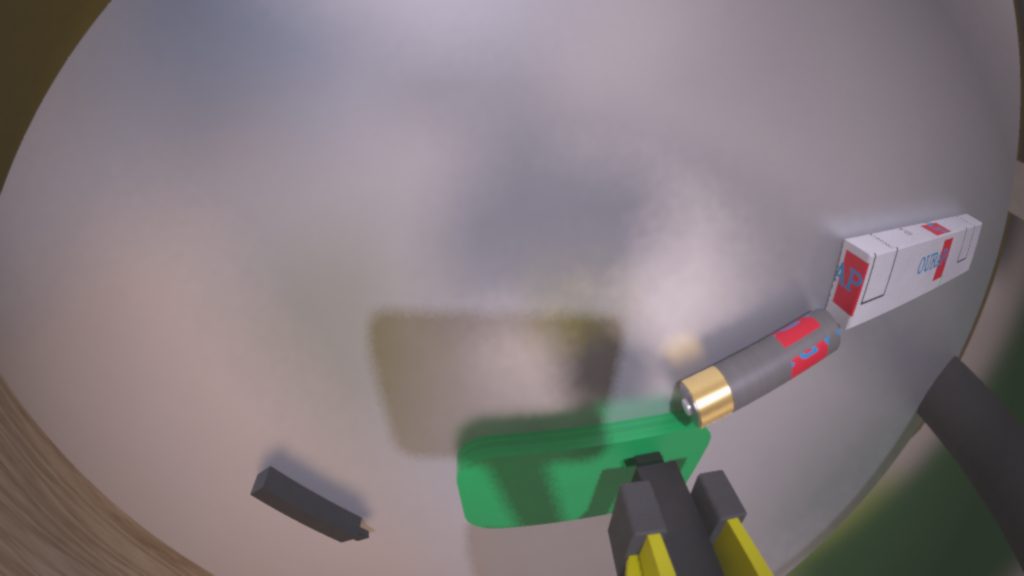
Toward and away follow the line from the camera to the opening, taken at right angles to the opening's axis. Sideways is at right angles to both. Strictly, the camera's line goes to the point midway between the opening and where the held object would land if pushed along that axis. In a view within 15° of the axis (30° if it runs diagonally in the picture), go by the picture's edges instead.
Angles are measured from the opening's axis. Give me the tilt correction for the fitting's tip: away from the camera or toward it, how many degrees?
Toward the camera, 2°
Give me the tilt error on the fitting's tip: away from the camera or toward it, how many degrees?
Away from the camera, 2°
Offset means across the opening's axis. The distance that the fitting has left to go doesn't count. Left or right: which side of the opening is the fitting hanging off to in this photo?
right
